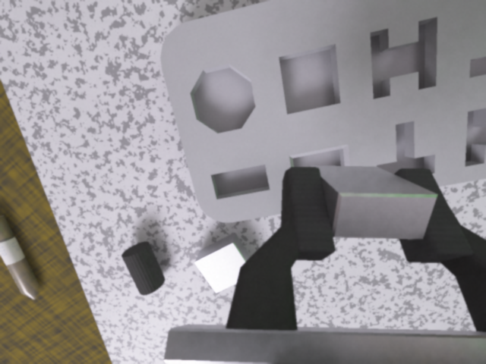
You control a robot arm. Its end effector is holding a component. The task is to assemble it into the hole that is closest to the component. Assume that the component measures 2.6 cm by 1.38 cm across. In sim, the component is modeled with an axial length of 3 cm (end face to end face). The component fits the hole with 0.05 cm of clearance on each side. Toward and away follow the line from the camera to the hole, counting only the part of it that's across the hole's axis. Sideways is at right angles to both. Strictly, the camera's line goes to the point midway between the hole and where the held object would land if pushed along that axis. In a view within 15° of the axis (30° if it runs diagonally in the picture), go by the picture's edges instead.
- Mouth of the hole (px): [320, 167]
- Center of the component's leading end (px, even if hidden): [339, 182]
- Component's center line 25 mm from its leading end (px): [374, 210]
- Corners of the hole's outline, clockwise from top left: [293, 158], [344, 148], [347, 175], [297, 185]
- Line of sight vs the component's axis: 30 deg
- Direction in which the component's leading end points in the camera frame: [0.02, -0.33, 0.94]
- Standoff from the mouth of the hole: 30 mm
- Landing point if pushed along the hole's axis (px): [316, 167]
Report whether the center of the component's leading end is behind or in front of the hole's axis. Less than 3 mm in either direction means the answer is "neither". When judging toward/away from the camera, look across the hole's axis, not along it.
neither
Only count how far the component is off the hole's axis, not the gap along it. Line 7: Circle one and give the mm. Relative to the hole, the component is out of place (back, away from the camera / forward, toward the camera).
Forward, toward the camera, 1 mm
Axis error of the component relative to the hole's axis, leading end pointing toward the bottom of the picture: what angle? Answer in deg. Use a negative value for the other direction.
-4
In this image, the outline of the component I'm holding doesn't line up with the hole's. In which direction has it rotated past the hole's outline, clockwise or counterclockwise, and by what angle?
Clockwise, 12°.
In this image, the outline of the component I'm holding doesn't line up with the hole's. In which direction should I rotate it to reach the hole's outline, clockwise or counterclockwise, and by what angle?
Counterclockwise, 12°.
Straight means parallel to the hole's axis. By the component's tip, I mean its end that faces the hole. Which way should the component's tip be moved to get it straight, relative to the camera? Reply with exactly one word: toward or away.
away
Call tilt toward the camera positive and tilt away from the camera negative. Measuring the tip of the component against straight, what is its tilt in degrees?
+3°
